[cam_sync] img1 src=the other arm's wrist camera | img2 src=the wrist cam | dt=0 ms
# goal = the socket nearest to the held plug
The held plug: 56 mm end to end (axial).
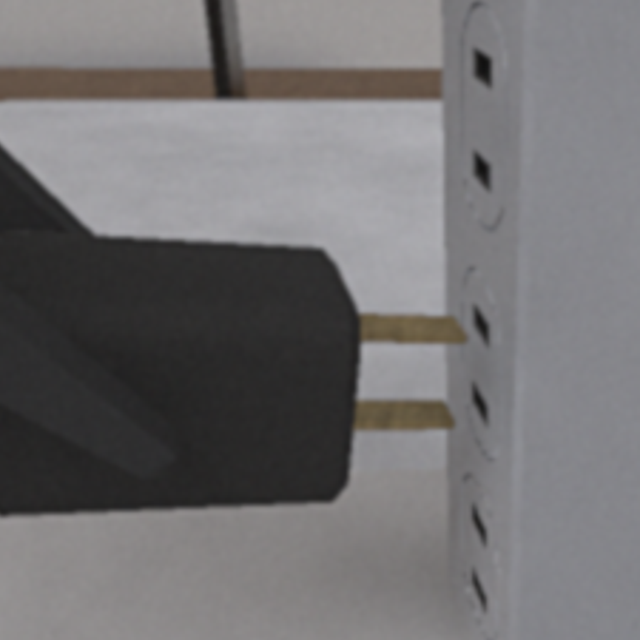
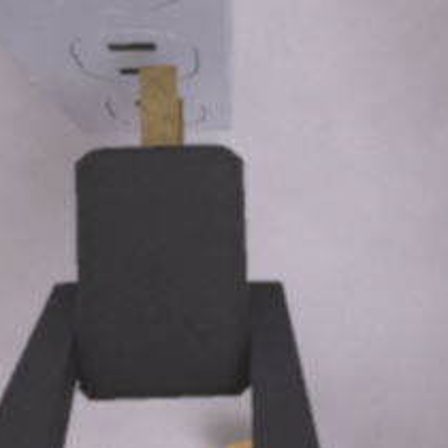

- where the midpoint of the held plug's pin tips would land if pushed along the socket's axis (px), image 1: (489, 369)
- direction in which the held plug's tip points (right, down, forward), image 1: [0.93, -0.01, 0.38]
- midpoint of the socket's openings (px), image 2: (137, 59)
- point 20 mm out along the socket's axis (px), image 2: (139, 172)
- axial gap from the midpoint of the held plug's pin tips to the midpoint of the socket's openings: 5 mm
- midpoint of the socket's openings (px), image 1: (480, 365)
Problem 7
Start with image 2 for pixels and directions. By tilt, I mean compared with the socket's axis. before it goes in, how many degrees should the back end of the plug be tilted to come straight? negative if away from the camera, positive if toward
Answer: -8°
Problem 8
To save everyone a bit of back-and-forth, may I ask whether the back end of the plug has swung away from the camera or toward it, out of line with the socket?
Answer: Toward
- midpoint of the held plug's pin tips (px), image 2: (162, 83)
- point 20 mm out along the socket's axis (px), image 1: (338, 381)
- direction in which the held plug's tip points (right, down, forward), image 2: [-0.03, -1.00, 0.08]
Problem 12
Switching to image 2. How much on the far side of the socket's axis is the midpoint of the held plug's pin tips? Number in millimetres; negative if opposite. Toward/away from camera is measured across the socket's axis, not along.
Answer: -2
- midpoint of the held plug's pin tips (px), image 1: (455, 373)
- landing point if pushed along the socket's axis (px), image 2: (162, 56)
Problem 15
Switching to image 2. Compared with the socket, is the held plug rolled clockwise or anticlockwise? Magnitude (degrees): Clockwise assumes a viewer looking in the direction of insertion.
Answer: 0°
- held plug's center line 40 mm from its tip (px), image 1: (138, 370)
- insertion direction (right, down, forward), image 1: [0.95, -0.12, 0.30]
